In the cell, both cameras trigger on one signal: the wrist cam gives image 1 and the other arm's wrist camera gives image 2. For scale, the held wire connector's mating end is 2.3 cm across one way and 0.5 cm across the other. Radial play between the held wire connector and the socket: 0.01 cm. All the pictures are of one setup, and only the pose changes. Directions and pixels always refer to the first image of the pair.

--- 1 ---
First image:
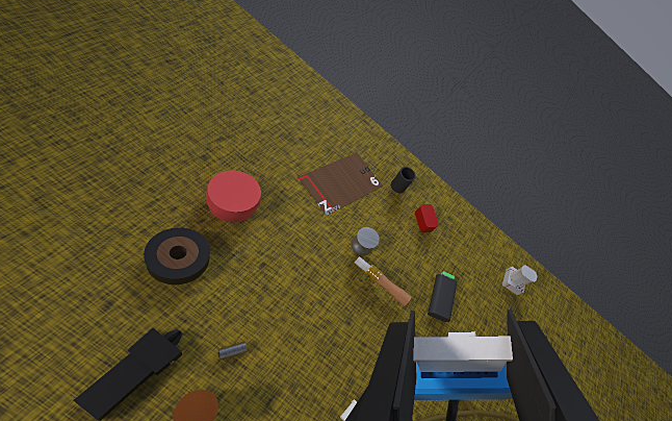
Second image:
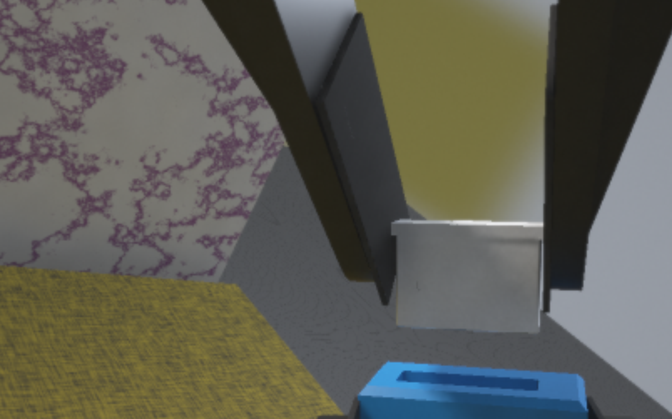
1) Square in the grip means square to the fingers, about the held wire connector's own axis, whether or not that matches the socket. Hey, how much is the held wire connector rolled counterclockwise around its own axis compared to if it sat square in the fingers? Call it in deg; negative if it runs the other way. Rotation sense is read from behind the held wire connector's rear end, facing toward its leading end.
0

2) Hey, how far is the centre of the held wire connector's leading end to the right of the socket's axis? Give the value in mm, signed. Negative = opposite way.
0

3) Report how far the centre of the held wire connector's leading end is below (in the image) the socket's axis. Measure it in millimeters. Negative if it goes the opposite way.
0

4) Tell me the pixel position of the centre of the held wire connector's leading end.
(460,362)

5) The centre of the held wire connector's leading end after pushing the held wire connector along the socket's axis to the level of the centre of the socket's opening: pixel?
(459,368)

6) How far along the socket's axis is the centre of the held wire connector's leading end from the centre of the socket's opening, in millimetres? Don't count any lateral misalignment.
9 mm

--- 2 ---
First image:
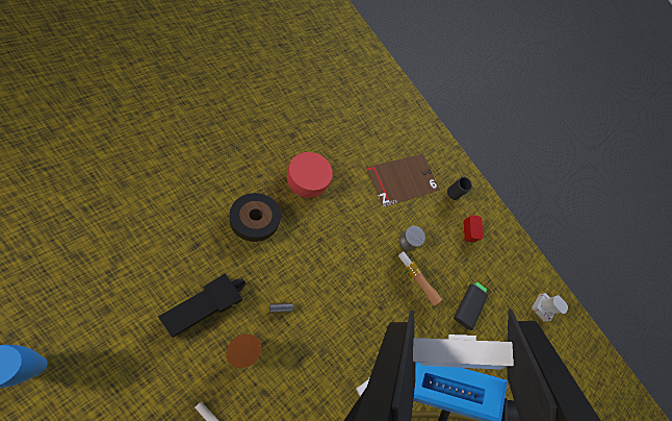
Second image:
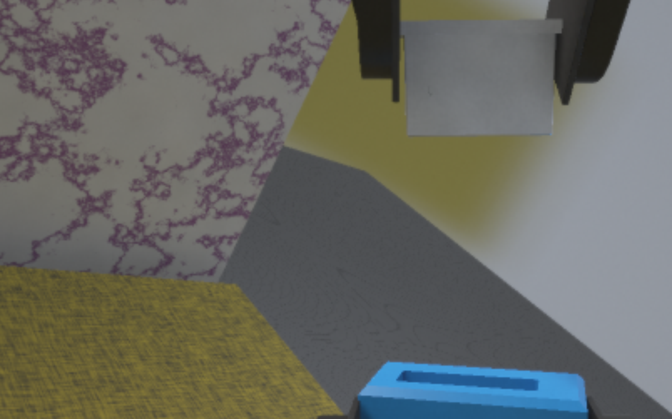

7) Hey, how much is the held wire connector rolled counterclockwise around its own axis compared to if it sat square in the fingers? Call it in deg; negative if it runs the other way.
-3

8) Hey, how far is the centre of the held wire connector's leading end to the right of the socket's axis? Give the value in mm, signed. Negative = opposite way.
2

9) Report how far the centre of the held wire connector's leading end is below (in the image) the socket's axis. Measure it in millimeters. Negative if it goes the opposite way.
-3

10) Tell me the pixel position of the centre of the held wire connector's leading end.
(461,358)

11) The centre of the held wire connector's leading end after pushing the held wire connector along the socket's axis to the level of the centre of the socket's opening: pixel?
(457,380)

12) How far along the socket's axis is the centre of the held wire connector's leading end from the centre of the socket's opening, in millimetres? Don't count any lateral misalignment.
40 mm

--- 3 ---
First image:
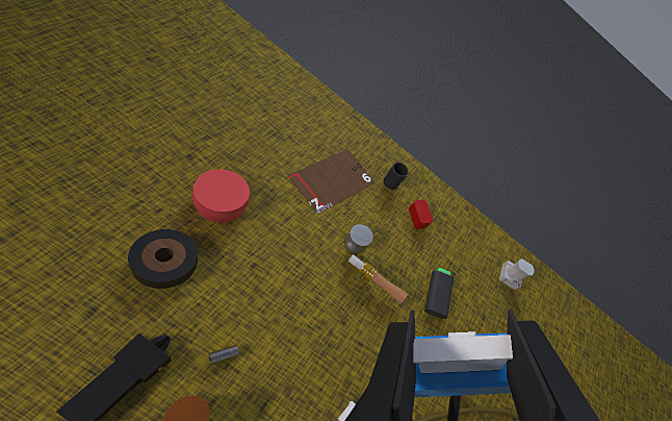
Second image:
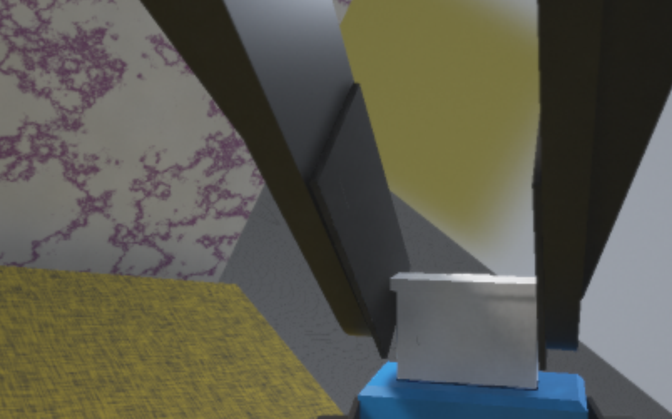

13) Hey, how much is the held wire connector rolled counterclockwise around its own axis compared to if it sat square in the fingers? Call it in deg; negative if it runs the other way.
2

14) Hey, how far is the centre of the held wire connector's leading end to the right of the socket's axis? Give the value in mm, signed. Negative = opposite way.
0

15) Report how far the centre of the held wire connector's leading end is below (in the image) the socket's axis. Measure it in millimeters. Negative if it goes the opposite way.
0

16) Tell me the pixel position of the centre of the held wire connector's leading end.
(460,362)

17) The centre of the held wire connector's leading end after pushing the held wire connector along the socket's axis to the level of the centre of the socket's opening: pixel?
(460,362)

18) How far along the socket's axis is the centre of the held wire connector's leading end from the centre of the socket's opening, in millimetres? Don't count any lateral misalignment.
0 mm

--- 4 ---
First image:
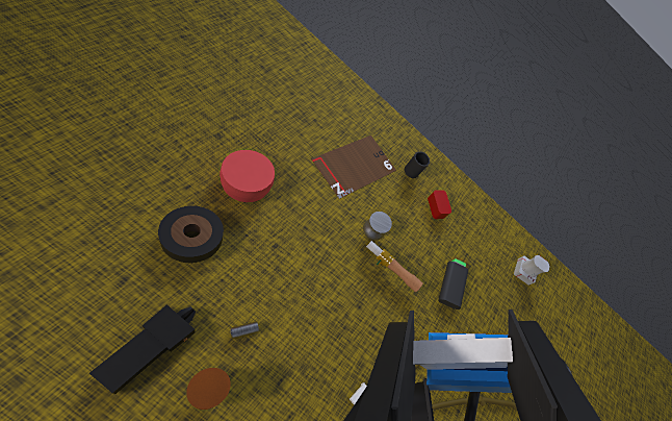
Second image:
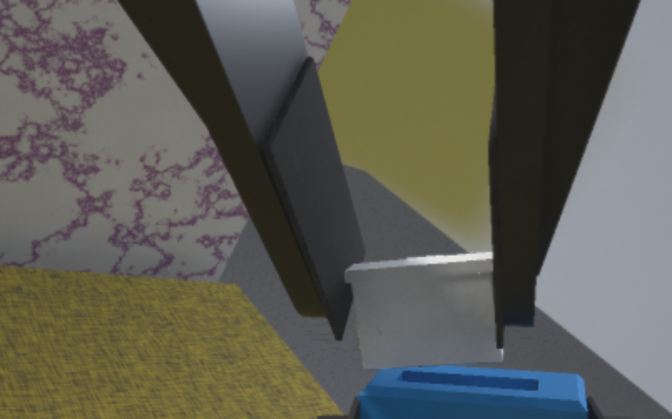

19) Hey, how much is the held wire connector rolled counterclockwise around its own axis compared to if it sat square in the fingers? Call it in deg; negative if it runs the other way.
0

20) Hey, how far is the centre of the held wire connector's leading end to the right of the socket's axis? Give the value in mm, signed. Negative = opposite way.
-6

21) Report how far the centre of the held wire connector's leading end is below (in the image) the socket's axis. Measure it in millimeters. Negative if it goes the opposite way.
0

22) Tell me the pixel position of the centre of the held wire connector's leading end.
(465,359)

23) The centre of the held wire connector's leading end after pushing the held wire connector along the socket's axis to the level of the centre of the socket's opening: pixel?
(465,361)

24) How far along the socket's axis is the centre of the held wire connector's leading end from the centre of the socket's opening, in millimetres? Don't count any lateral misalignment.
3 mm

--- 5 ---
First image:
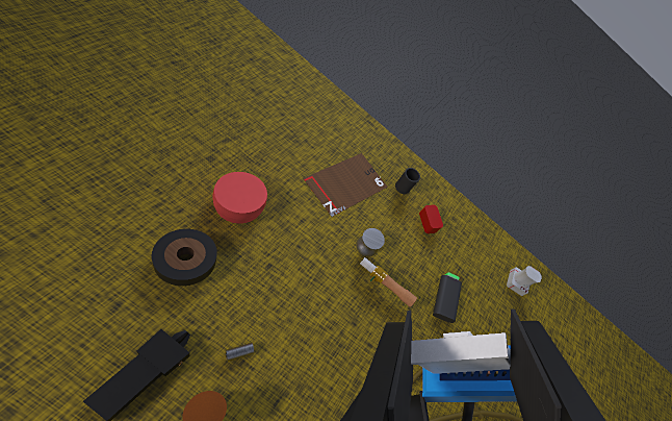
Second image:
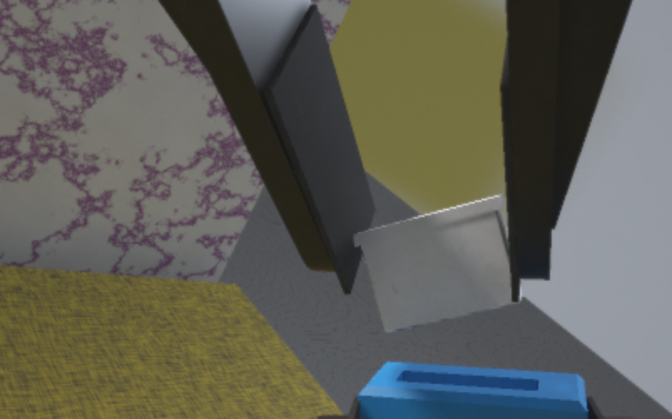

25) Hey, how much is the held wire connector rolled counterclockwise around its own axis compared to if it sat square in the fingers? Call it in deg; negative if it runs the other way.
0

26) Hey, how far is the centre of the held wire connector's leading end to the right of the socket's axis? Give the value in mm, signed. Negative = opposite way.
-2

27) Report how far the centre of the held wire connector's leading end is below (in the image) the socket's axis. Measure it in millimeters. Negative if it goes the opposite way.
-1

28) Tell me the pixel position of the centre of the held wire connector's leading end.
(471,362)

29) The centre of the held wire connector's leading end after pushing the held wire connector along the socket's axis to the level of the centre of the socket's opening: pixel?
(469,369)

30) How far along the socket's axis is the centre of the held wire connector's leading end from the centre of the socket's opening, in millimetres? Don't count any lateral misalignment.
11 mm
